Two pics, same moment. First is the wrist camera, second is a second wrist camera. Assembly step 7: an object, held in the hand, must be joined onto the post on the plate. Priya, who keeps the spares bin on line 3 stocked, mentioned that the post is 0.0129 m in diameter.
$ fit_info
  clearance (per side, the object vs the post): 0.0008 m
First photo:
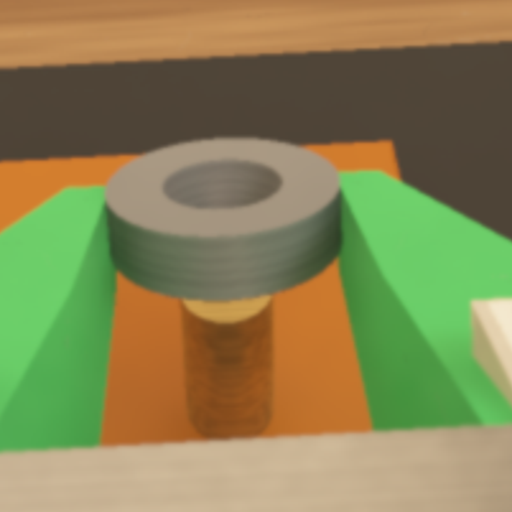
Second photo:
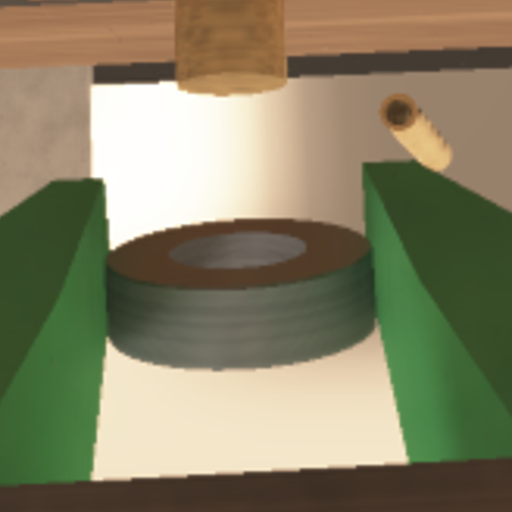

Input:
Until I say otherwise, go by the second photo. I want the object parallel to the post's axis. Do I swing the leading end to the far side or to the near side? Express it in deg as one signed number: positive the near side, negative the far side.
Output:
-20

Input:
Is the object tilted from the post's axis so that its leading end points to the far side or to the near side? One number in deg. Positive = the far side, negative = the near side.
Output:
-20

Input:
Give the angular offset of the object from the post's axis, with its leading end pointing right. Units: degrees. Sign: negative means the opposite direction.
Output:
-1

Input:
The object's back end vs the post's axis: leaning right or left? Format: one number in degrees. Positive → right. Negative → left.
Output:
1

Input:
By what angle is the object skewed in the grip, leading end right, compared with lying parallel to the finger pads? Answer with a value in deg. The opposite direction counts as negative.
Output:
0

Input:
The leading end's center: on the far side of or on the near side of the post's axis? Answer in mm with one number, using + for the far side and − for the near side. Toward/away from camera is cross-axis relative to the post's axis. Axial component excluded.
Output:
-11.5
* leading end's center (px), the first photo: (225, 245)
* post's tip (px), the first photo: (226, 285)
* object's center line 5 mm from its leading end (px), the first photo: (223, 207)
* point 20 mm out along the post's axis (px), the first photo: (222, 178)
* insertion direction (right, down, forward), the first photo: [0.03, 0.82, 0.57]
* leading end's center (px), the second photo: (237, 249)
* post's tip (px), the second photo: (231, 85)
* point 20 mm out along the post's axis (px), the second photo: (238, 260)
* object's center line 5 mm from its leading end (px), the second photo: (240, 296)
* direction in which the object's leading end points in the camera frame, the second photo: [-0.06, -1.00, -0.04]
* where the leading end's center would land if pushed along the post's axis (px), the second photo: (230, 63)
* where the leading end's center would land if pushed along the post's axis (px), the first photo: (229, 353)
